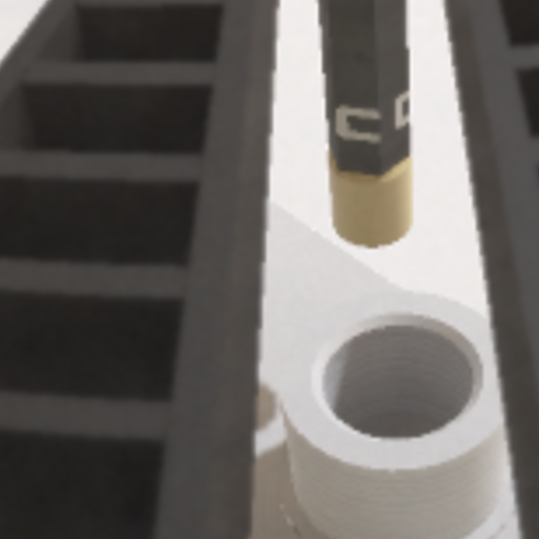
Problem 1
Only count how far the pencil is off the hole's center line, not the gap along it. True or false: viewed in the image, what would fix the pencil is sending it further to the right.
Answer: True

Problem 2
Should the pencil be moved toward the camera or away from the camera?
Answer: toward the camera

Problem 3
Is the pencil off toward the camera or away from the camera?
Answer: away from the camera
